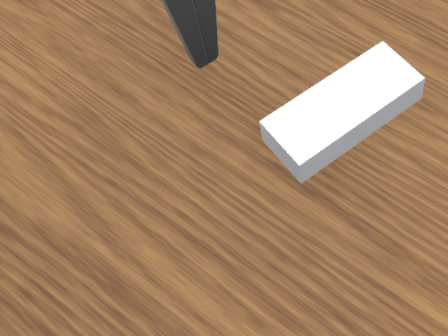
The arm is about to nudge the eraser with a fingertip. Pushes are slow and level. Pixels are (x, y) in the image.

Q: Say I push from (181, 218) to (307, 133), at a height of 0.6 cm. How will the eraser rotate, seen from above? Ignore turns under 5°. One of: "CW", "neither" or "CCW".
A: neither
